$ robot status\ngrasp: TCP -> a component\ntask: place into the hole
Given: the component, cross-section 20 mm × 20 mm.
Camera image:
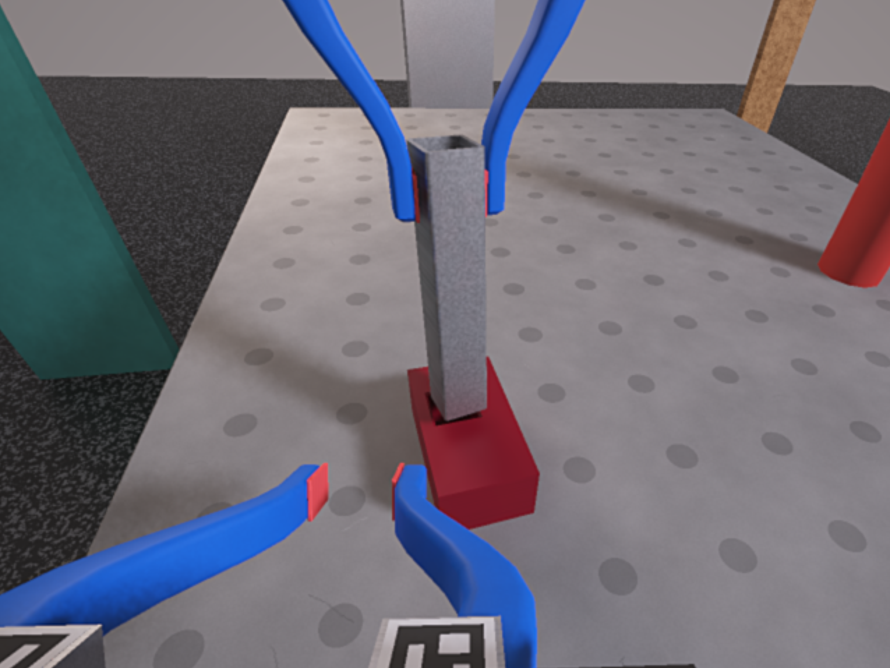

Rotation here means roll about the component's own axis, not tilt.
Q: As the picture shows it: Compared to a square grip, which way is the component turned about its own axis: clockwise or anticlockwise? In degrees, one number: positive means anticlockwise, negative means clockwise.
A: 9
